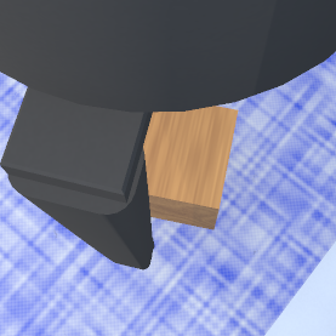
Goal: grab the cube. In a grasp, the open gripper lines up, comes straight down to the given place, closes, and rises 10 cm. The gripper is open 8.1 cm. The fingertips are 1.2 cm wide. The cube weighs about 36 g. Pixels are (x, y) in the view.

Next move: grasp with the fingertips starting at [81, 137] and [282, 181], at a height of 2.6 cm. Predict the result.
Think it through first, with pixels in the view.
Way in: clear.
The fingers overlap it by 1.3 cm from their tips.
Width at the pads: 3.8 cm
Once gripped, the pads press on it head-on.
Weight: about 36 g
Center of mass: [177, 163], 0.0 cm horizontally from the middle of where it's gripped
The pads can hold that.
Answer: It's held firmly, and lifts cleanly.
